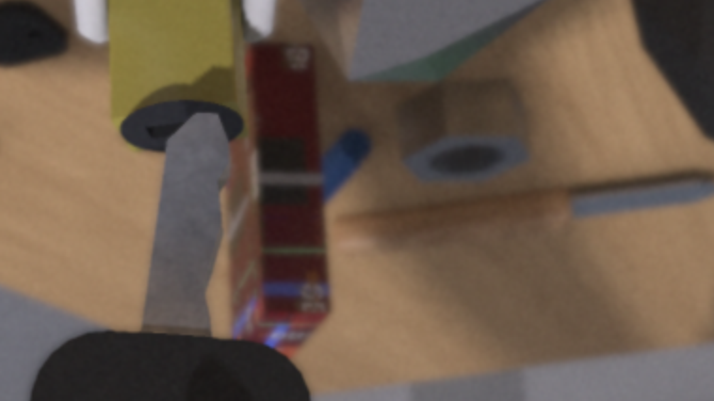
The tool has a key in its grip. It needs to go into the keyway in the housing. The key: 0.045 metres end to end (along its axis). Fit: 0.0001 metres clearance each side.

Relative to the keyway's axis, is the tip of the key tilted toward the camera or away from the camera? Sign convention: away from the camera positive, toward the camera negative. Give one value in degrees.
4
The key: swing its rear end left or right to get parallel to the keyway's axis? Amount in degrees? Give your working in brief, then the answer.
Tip at (208, 120)
20 mm back along its center line: (182, 321)
If it were straight, that would be at (219, 328)
The difference has a component of 36.6 px left
At about 11.54 px/mm, that's 36.6 / 11.54 = 3.2 mm
Its rear end leans asin(3.2 / 20) = 9° that way, so its tip points right
Answer: right, 9 degrees
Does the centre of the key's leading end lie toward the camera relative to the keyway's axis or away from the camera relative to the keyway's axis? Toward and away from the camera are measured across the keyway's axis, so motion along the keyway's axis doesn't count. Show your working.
Tip at (208, 120), keyway at (181, 128)
Gap along the axis ≈ 3.4 mm
Pushed straight in, it lands at (206, 87)
Its miss has a component of 39.4 px toward the camera
Scale that way ≈ 4.56 px/mm
Offset = 39.4 / 4.56 = 8.6 mm
Answer: toward
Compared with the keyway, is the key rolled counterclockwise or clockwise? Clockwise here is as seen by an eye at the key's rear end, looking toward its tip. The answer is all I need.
clockwise
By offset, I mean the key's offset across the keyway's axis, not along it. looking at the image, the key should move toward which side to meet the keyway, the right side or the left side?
the left side
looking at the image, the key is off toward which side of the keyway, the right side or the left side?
the right side
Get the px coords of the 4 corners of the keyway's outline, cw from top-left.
(145, 126), (212, 117), (217, 129), (152, 138)
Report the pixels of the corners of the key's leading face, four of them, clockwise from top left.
(196, 112), (217, 113), (220, 127), (199, 126)
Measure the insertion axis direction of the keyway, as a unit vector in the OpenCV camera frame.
[-0.04, -0.95, 0.32]
